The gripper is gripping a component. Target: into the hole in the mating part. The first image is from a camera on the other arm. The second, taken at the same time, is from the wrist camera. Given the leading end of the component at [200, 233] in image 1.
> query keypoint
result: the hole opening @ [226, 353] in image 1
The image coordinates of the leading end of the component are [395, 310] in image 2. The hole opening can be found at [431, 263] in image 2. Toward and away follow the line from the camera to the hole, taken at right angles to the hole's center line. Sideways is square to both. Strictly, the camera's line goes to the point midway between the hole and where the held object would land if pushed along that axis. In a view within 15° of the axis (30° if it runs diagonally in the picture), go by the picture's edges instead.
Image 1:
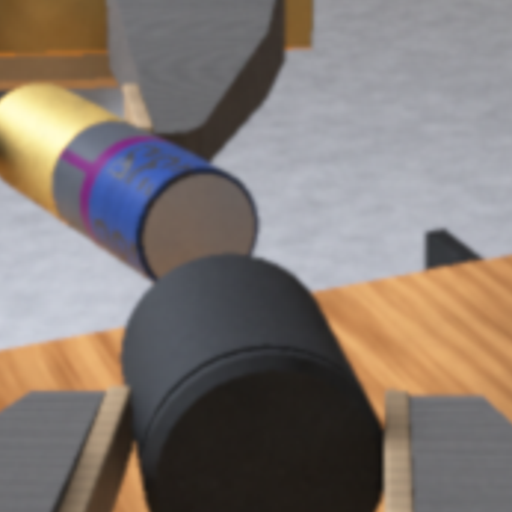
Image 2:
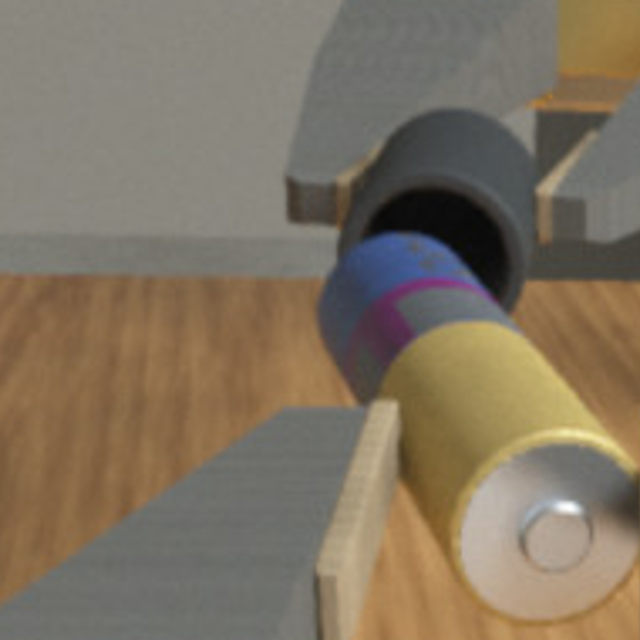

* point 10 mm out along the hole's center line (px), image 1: [214, 318]
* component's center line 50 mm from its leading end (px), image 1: [37, 137]
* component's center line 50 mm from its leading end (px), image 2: [553, 532]
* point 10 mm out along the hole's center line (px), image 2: [421, 293]
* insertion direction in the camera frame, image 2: [0.01, -0.33, 0.95]
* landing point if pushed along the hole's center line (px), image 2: [426, 226]
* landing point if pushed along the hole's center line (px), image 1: [229, 312]

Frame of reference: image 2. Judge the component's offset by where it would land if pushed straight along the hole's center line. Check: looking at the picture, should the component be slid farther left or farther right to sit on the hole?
Farther right

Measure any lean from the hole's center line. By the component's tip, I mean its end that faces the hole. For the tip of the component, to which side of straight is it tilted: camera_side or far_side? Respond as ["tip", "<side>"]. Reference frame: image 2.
["tip", "far_side"]

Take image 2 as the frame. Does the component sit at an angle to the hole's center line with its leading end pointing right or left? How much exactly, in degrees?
left, 17.5°

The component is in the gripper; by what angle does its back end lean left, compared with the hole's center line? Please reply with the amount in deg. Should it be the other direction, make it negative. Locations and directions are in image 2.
-17.5

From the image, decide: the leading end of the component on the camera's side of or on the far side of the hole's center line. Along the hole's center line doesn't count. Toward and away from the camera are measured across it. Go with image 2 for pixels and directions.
camera's side
